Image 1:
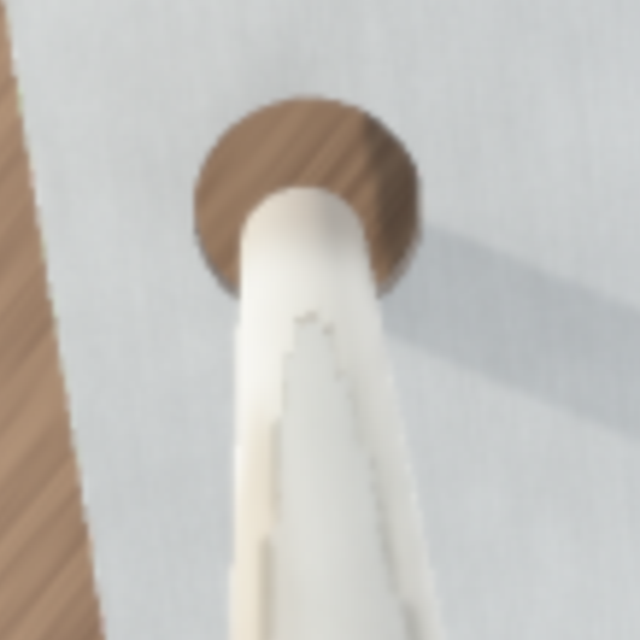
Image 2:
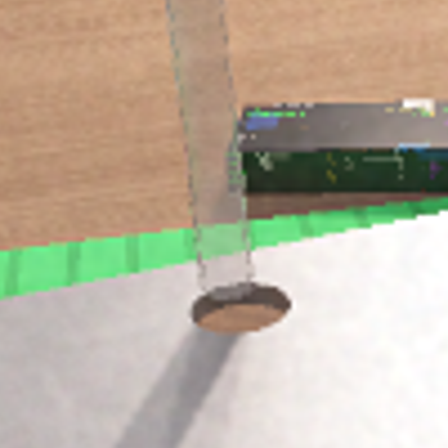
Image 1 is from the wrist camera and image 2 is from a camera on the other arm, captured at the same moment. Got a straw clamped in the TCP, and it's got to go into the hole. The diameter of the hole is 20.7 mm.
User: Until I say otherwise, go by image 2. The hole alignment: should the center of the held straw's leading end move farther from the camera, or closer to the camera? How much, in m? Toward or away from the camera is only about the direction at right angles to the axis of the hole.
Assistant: 0.000 m

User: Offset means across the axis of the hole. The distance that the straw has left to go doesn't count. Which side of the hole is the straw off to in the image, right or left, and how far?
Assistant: Left, 2 mm

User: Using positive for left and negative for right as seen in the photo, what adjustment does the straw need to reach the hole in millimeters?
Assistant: -2 mm
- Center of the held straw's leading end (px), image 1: (303, 247)
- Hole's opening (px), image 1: (308, 211)
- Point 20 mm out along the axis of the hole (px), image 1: (314, 263)
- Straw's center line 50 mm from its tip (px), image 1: (317, 414)
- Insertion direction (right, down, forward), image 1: [0.00, -0.21, 0.98]
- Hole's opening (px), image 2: (240, 307)
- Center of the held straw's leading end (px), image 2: (227, 286)
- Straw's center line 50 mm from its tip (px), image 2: (200, 49)
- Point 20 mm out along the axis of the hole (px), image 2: (231, 219)
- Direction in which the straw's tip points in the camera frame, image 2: [0.06, 0.88, 0.47]
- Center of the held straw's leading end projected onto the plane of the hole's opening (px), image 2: (229, 307)
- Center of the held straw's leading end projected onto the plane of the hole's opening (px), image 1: (302, 235)
